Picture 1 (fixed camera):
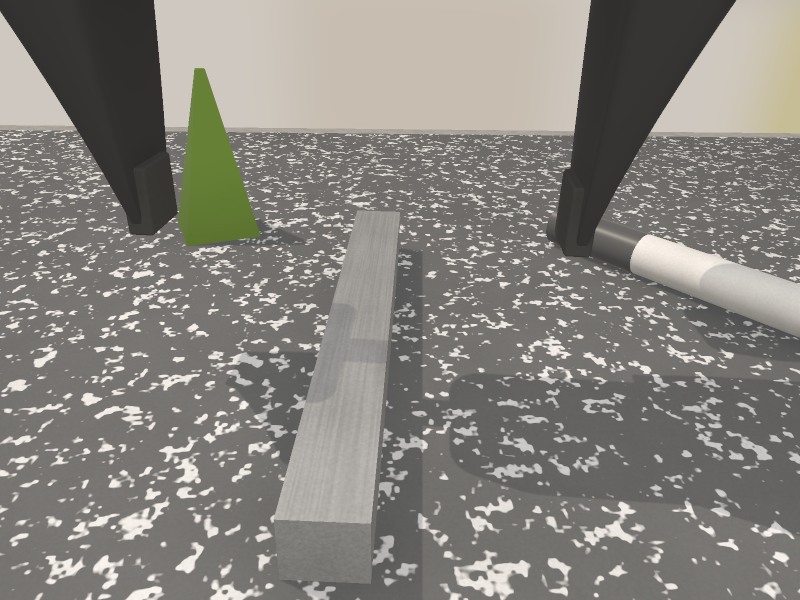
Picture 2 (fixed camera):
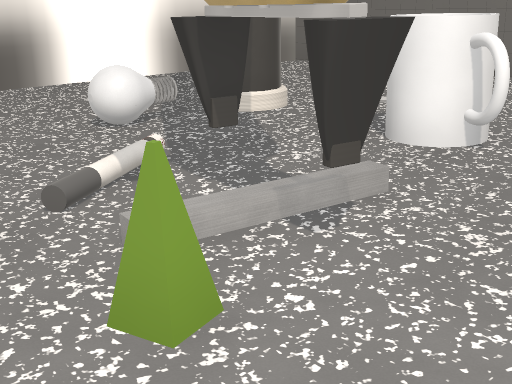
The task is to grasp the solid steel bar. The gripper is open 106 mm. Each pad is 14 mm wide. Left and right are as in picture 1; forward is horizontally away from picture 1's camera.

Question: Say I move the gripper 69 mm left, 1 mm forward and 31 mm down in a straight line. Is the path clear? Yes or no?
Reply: No
